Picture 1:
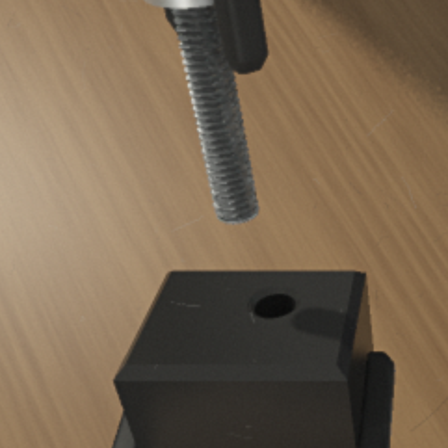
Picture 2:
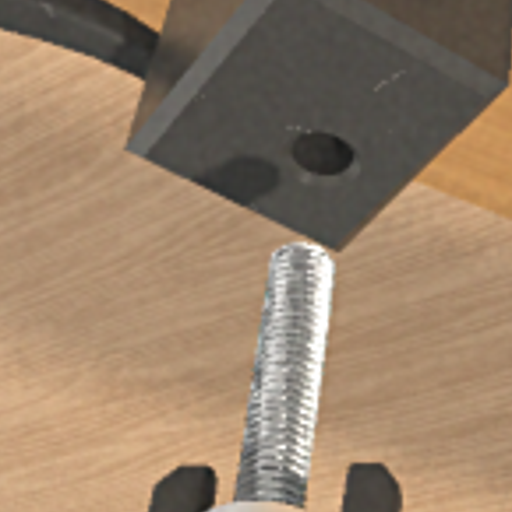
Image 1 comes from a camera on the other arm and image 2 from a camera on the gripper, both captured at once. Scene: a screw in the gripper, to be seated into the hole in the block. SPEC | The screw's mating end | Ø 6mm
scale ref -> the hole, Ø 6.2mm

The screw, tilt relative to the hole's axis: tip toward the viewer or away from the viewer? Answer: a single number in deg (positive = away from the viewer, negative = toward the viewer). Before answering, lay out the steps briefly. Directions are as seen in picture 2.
If it were straight, the screw would be seen about 50° from end-on
It's seen about 50° from end-on
Its rear end leans 50 - 50 = 0°
Final answer: 0
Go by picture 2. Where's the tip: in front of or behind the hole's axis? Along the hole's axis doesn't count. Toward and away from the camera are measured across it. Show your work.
Picture 2: tip at (303, 261), hole at (321, 160)
Picture 1: tip at (238, 214), hole at (274, 301)
Let g be the gap along the axis, d the offset away from picture 2's camera, and s the offset to the right in picture 2
s ≈ 0.2 mm
In picture 2 it looks 9.7 mm out along the axis: 0.72 g + 0.7 d = 9.7
In picture 1 it looks -2.7 mm across the axis (right is positive): 0.99 d - 0.1 s = -2.7
Solving: g = 16.1 mm, d = -2.7 mm
Final answer: In front
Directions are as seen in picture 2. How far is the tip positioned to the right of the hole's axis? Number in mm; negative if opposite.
+0.2
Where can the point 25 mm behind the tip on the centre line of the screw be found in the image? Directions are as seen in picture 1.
(202, 35)
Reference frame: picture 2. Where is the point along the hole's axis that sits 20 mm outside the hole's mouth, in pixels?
(292, 310)
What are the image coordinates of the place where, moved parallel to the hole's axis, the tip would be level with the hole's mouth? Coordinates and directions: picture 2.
(326, 142)
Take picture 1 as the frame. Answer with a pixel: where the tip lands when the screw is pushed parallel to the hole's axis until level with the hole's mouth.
(256, 305)
